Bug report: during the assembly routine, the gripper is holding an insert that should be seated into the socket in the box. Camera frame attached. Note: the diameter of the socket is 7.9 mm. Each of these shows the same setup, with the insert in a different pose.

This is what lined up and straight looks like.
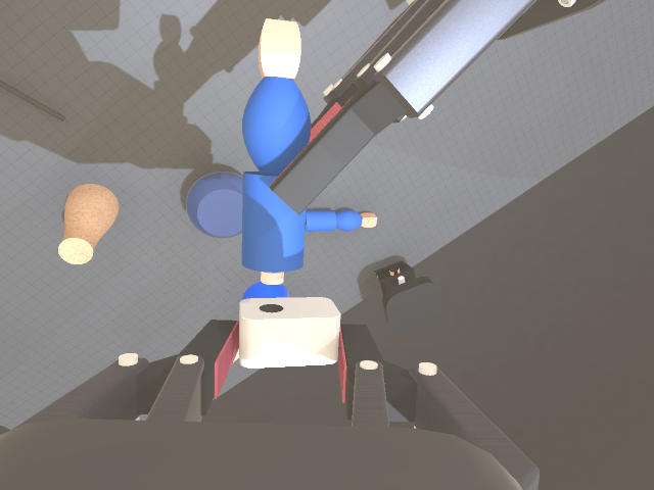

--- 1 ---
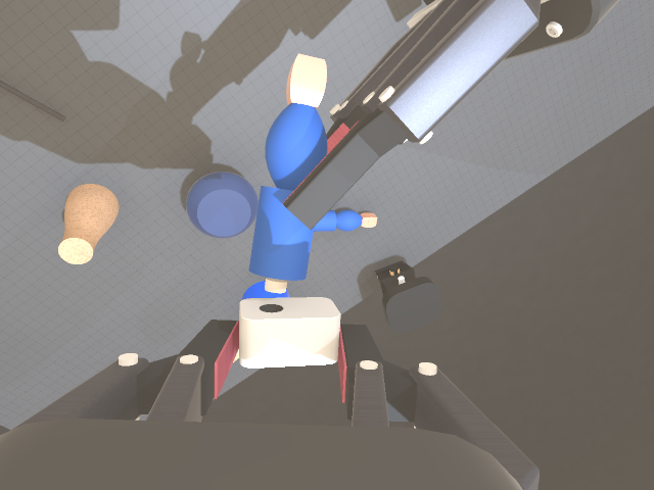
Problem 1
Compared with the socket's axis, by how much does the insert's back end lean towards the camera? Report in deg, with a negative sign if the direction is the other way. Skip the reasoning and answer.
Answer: -6
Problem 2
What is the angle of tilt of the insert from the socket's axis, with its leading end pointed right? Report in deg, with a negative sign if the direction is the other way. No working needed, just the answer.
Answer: -7
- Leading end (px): (275, 290)

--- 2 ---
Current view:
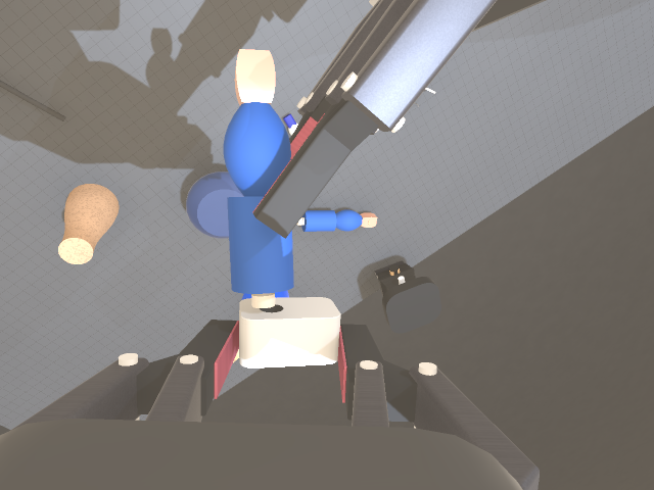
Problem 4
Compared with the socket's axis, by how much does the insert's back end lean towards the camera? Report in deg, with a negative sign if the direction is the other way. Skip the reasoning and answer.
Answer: -7
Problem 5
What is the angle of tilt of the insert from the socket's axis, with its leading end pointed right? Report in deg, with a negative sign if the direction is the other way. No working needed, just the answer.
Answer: +4
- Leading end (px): (263, 305)

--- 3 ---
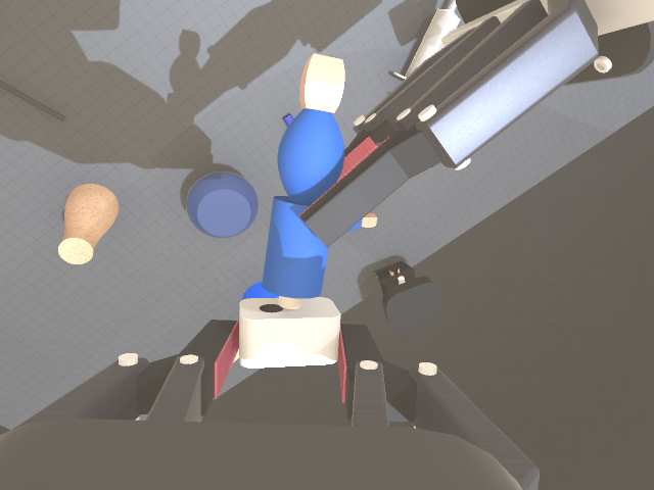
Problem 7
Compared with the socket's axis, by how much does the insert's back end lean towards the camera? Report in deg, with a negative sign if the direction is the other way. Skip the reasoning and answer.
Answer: 0
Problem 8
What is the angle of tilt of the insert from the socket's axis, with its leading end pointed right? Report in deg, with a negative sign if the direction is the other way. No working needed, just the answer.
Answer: -6
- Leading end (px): (289, 305)

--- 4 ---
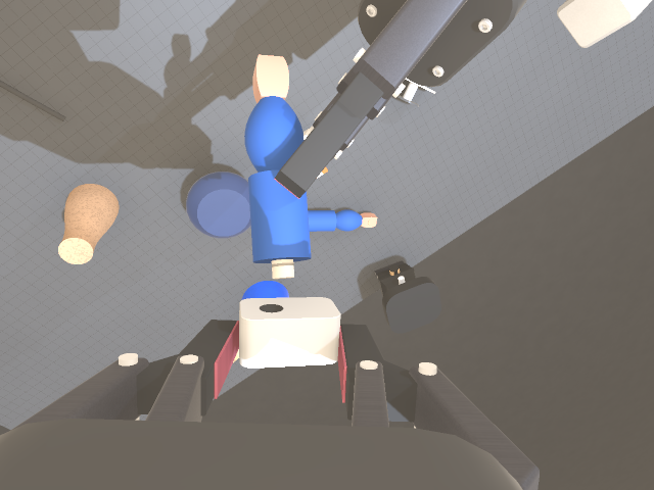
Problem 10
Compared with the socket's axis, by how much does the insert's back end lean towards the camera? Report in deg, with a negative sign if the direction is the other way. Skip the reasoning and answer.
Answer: -20
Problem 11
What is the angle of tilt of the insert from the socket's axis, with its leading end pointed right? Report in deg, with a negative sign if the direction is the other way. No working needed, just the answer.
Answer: +6
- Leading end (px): (283, 278)

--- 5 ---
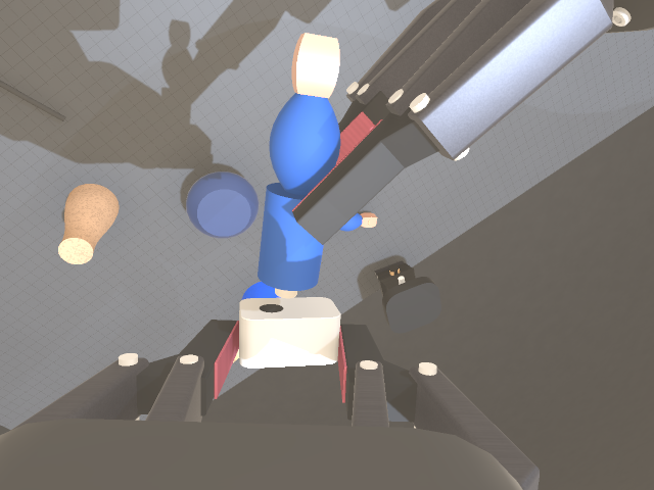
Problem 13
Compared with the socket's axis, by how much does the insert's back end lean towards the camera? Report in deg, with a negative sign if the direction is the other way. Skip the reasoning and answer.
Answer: +9
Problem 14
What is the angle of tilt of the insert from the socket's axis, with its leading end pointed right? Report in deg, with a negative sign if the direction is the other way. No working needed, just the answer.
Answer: -4
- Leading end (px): (285, 293)
